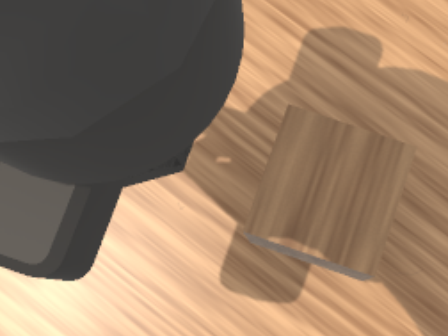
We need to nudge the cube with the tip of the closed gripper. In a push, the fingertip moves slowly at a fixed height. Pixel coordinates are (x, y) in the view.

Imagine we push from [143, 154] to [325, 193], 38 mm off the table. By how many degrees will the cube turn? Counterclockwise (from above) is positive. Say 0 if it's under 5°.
0
